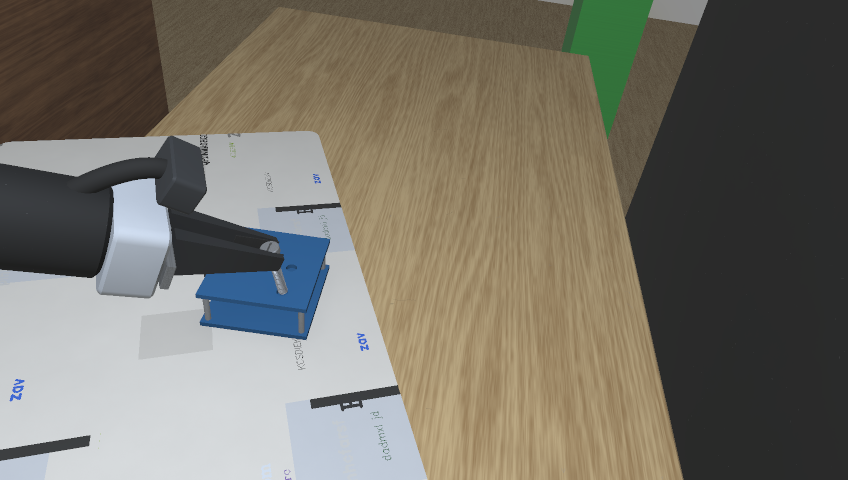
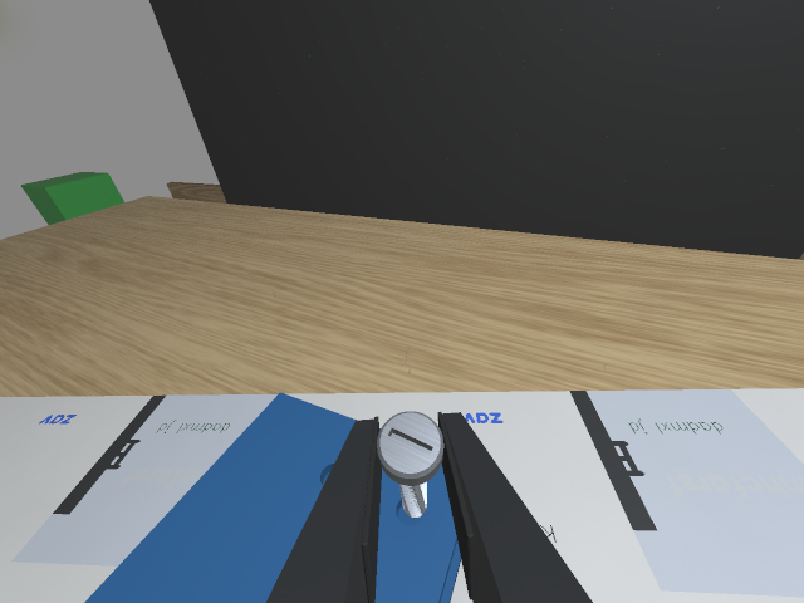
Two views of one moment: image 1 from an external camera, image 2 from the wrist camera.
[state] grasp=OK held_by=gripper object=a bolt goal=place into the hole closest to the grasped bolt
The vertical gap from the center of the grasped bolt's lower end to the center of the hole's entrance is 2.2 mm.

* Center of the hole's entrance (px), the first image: [282, 291]
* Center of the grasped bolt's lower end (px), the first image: [283, 291]
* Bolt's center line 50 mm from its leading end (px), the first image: [269, 248]
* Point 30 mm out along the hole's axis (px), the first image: [280, 264]
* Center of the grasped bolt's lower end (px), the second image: [414, 504]
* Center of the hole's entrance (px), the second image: [410, 510]
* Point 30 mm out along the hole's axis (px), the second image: [402, 460]
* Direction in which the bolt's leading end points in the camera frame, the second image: [0.05, 0.71, 0.70]
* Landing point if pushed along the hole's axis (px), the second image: [415, 508]
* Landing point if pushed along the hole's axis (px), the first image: [283, 293]
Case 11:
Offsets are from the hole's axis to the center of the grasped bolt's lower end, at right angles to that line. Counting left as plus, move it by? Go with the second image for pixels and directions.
1.9 mm
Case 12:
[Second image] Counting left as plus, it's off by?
-1.9 mm
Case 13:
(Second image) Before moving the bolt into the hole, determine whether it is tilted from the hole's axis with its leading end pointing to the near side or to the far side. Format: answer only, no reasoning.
Far side
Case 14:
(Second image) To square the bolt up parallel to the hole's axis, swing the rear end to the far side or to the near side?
Far side
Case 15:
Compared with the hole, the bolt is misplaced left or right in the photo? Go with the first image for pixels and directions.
Right
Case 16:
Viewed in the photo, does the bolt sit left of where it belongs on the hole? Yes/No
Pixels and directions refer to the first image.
No
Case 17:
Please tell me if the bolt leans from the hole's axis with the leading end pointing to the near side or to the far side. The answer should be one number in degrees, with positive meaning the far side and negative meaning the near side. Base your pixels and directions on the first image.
4
